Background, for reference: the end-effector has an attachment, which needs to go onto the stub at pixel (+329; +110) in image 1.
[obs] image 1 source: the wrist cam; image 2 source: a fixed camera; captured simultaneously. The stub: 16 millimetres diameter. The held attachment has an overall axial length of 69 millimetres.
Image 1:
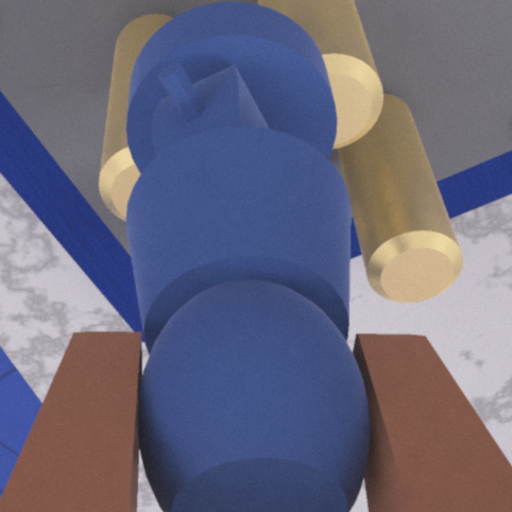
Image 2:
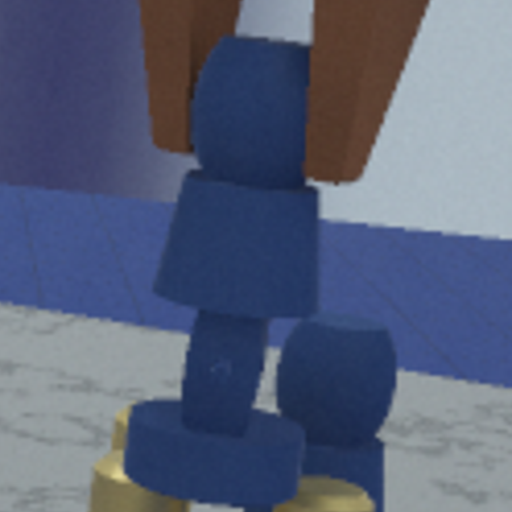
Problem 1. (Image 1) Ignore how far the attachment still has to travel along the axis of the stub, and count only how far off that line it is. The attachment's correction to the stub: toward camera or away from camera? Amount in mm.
Away from camera, 5.9 mm.

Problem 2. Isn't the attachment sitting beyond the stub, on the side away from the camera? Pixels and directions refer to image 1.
No

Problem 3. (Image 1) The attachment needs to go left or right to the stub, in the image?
Right

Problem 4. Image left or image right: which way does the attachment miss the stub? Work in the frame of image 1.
Image left
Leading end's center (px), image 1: (228, 94)
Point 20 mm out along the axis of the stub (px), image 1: (348, 192)
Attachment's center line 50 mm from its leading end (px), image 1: (247, 349)
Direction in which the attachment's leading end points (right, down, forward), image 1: [0.00, -0.65, 0.76]
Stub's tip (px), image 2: (143, 459)
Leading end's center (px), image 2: (209, 481)
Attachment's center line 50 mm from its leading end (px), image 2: (254, 167)
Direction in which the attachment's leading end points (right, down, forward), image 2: [-0.11, 0.96, 0.27]
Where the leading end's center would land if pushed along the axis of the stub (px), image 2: (208, 485)
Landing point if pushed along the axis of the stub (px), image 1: (228, 91)
